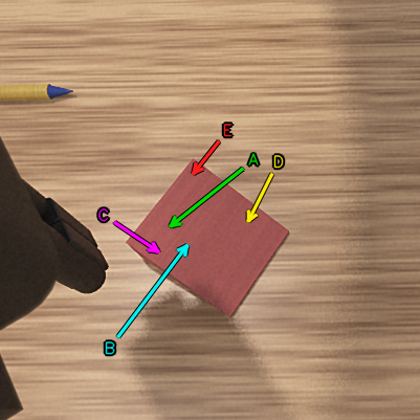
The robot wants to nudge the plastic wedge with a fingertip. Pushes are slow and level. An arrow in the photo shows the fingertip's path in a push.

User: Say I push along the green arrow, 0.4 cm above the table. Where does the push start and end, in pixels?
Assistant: From (242, 169) to (170, 225)

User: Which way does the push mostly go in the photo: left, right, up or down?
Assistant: left

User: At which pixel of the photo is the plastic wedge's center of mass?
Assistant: (200, 231)

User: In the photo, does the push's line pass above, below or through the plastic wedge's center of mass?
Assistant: Above it

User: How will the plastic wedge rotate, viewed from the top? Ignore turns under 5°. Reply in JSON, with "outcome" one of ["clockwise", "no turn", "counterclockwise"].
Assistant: {"outcome": "counterclockwise"}
